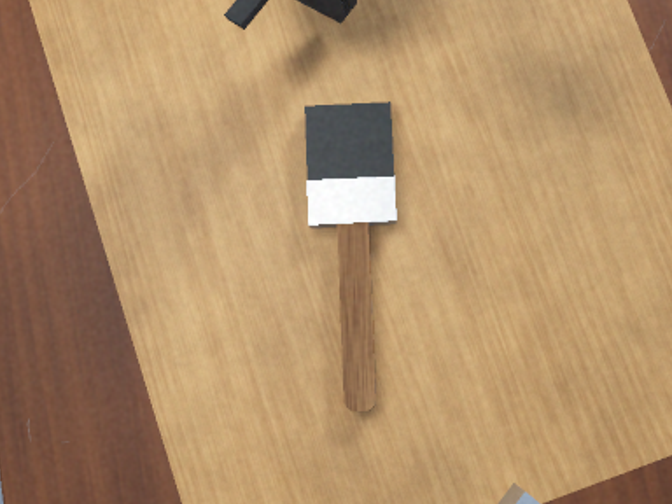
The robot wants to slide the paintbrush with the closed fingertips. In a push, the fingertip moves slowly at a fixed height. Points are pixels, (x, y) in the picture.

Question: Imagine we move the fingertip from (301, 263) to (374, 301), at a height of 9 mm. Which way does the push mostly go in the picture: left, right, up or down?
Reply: right

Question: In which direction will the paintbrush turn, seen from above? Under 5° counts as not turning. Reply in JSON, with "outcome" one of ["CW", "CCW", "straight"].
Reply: {"outcome": "CCW"}
